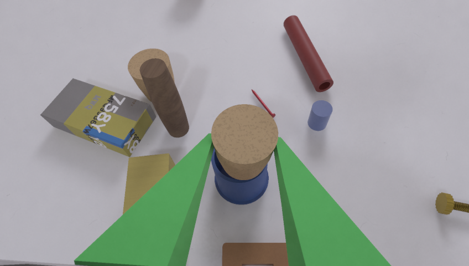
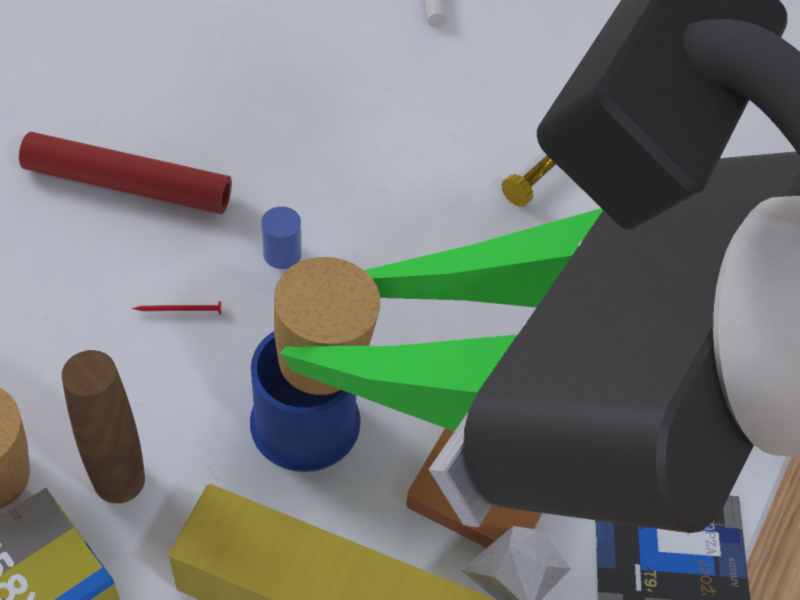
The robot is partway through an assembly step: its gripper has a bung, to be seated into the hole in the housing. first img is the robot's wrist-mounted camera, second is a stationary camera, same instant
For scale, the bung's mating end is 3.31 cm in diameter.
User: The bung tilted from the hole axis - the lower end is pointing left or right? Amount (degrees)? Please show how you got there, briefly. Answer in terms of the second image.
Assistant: Lower end at [318, 360]
30 mm back along its center line: [325, 311]
If it were straight, that would be at [318, 312]
The difference has a component of 7.2 px right
At about 3.02 px/mm, that's 7.2 / 3.02 = 2.4 mm
Its top leans asin(2.4 / 30) = 5° that way, so its lower end points left
=> 5° left

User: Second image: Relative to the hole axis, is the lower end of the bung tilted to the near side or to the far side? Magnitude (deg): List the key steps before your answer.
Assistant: If it were straight, the bung would be seen about 32° from end-on
It's seen about 33° from end-on
Its top leans 33 - 32 = 1° to the far side, so its lower end points to the near side
=> 1° to the near side

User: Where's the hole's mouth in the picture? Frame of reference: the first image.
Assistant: [239, 155]

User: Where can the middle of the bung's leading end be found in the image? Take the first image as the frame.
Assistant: [243, 159]

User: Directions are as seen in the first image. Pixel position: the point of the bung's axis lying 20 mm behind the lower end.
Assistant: [244, 146]

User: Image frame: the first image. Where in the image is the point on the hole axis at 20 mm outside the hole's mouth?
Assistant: [238, 140]

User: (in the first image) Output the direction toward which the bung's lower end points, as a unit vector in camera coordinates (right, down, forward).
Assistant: [0.01, 0.45, 0.89]

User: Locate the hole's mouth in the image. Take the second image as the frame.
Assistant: [304, 366]

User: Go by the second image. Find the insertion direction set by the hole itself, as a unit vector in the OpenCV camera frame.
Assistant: [-0.05, 0.58, 0.82]

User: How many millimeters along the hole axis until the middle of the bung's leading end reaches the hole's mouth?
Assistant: 3.8 mm

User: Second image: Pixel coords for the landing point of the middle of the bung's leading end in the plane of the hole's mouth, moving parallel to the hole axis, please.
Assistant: [318, 366]

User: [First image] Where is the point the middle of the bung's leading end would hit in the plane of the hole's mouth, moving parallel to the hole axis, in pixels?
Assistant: [243, 161]

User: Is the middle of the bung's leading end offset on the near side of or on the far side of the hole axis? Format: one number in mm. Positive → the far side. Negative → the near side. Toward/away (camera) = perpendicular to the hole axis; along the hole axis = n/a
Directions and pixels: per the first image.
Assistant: -4.5
